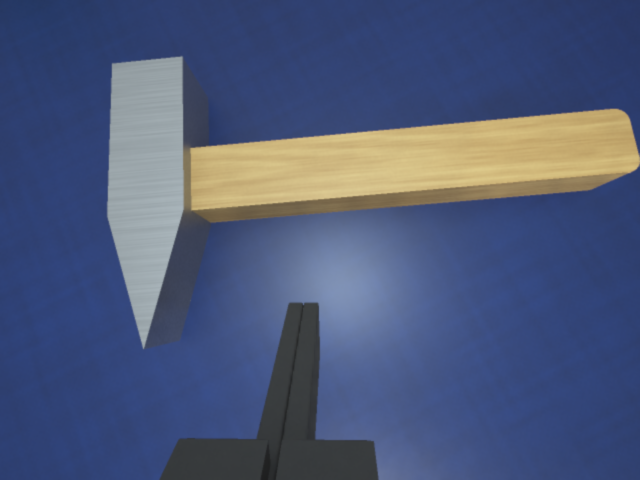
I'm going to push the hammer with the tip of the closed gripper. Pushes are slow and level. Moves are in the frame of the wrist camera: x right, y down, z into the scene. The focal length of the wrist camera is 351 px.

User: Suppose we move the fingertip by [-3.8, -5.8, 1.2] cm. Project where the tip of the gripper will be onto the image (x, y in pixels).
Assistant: [199, 154]

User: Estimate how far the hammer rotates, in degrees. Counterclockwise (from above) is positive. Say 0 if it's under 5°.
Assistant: 24
